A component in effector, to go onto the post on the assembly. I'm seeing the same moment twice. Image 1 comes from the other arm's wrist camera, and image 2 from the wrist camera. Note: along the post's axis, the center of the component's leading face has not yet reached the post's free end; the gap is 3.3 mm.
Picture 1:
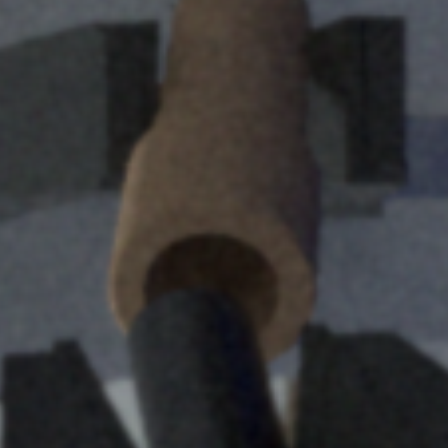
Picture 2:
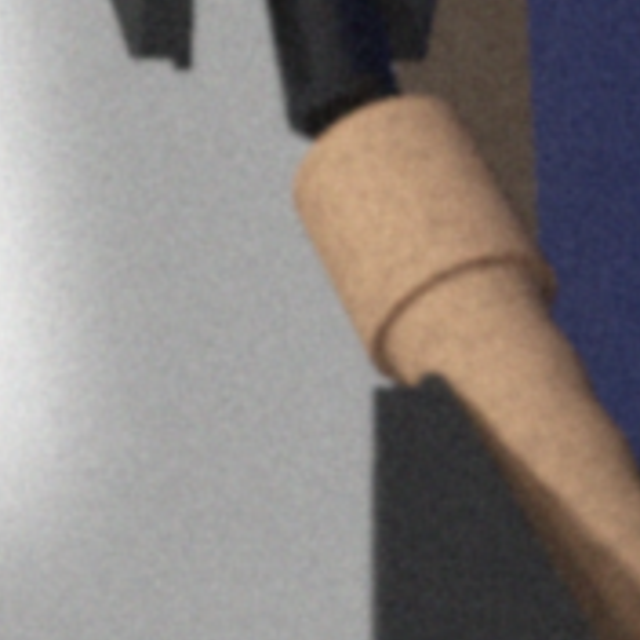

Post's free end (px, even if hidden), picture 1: (188, 329)
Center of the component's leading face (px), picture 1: (211, 291)
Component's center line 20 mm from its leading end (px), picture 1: (227, 148)
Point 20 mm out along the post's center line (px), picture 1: (147, 154)
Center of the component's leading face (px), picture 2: (379, 162)
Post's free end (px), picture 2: (345, 121)
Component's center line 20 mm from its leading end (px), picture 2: (500, 390)
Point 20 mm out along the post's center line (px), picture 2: (395, 371)
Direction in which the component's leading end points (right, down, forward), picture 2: [-0.29, -0.76, 0.59]
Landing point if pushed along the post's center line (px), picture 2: (371, 123)
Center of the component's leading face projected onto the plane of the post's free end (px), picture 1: (219, 322)

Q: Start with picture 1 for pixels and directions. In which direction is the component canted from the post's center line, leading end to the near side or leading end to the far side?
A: Near side

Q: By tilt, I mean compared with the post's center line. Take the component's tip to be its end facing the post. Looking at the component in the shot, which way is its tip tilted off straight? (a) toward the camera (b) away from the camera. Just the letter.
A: a

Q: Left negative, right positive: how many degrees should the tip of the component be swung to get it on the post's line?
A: 10°

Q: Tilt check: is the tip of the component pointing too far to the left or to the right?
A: left
